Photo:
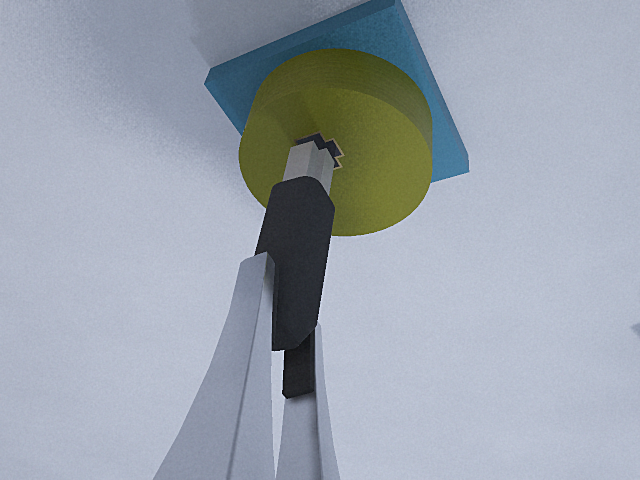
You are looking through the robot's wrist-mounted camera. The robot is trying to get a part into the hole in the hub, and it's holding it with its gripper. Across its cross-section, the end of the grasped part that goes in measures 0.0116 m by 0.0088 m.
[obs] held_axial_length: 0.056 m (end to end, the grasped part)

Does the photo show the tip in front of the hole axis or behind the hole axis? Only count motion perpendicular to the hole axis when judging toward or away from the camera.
Behind
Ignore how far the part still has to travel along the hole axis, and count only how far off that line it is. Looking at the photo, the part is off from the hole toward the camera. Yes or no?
No
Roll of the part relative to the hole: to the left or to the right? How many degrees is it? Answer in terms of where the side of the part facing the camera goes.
2° right
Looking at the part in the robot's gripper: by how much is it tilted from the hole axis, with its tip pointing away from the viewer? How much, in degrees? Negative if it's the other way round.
0
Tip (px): [311, 159]
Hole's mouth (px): [318, 153]
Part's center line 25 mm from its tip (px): [297, 228]
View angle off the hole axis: 41°
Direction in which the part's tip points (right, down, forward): [0.13, -0.73, 0.67]
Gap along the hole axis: 1.2 mm
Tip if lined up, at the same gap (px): [317, 156]
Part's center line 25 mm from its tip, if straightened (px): [297, 228]
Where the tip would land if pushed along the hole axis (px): [312, 156]
